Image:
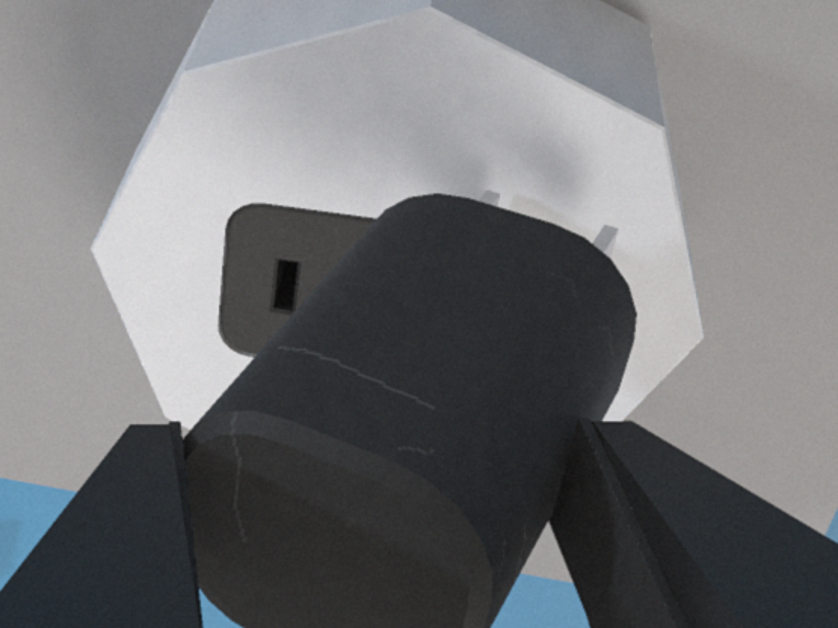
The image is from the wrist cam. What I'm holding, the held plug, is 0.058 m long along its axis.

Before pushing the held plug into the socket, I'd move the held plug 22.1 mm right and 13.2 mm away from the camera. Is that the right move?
No. That move goes the wrong way. Swing the held plug's tail end 18° right, pivoting on its tip. Move the held plug 22.1 mm left and 13.2 mm away from the camera. Then push it straight in.

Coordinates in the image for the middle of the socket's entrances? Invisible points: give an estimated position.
x=338, y=295

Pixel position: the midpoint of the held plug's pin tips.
x=546, y=232

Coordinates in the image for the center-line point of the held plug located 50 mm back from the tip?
x=353, y=507

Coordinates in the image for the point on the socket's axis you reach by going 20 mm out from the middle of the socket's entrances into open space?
x=317, y=398

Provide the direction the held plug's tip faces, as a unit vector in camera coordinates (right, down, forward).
[0.55, -0.52, 0.65]

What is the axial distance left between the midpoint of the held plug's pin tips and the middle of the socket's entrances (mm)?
3.6 mm

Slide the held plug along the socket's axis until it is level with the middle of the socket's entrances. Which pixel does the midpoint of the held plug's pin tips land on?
x=546, y=214

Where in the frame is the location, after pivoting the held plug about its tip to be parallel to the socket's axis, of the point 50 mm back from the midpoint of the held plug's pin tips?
x=549, y=560
